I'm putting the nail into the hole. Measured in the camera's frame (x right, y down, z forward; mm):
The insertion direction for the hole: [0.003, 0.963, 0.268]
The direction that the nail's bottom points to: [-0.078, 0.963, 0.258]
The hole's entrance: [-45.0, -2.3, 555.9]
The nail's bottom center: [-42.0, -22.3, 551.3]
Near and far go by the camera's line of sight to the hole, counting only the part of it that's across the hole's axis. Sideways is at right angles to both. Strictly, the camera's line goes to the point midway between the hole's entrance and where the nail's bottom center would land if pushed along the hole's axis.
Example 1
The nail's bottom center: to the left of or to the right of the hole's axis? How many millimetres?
3 mm right

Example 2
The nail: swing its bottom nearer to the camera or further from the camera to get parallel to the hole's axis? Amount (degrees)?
0°

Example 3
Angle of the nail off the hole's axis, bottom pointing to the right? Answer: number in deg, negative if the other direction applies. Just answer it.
-5

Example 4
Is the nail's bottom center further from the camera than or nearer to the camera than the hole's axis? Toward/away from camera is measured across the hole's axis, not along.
further
